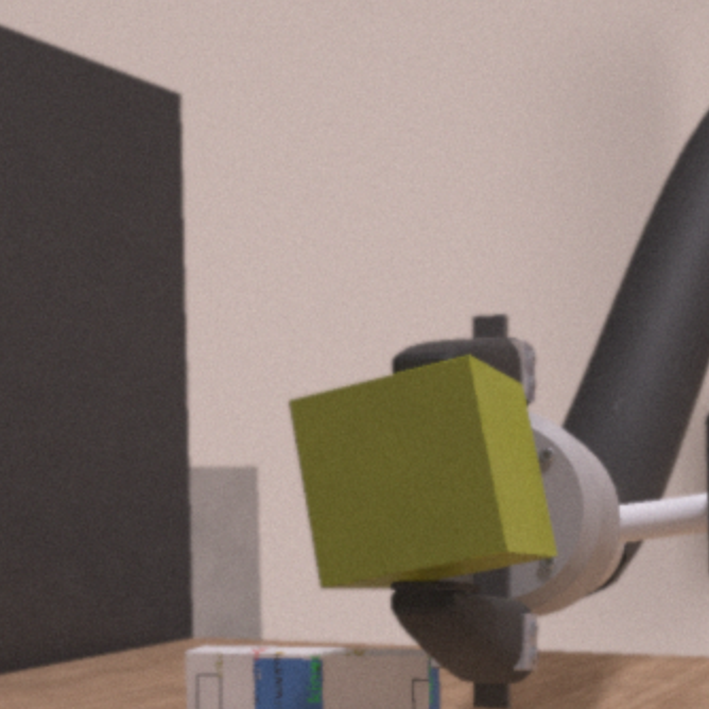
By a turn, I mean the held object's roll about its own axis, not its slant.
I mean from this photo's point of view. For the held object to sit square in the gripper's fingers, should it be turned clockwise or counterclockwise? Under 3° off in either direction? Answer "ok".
clockwise
